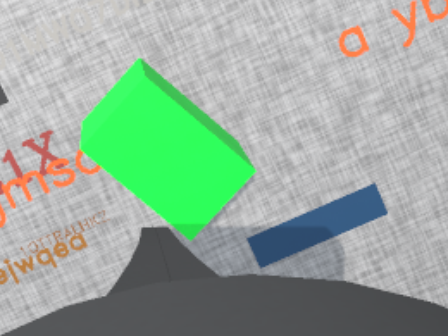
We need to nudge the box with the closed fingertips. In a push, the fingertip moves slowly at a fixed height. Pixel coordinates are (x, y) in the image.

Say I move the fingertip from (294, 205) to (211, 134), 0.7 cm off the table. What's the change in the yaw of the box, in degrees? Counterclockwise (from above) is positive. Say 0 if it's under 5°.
20
